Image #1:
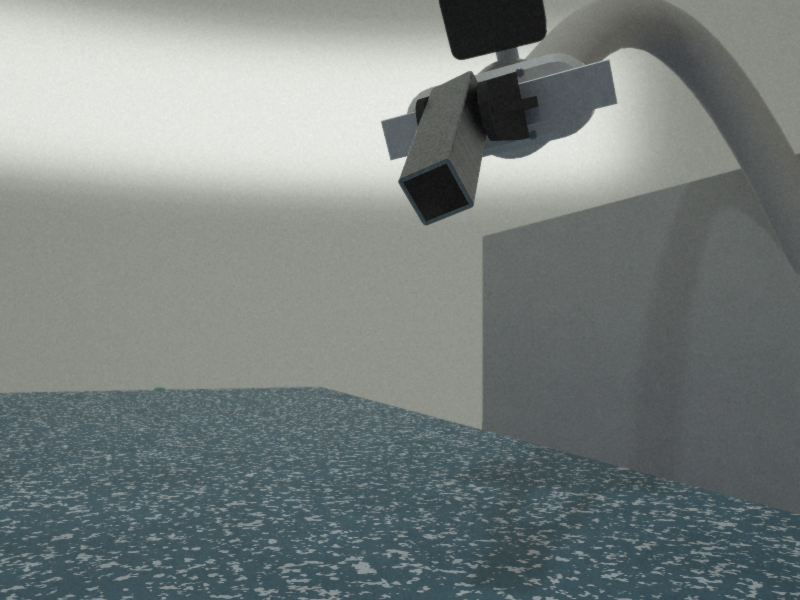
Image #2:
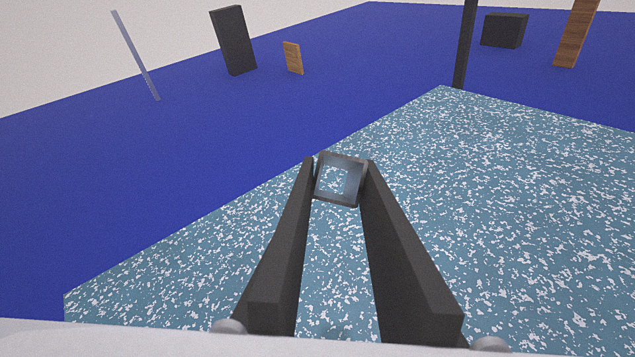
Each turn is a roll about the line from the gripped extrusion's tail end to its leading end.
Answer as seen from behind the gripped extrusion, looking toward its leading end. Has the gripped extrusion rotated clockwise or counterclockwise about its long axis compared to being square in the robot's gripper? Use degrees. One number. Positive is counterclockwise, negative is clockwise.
-10
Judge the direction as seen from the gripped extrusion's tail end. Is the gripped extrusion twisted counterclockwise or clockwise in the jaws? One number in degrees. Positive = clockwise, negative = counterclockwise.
10
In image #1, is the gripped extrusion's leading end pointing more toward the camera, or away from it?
toward
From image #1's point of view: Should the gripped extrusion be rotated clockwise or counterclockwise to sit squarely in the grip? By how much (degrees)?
clockwise, 10°
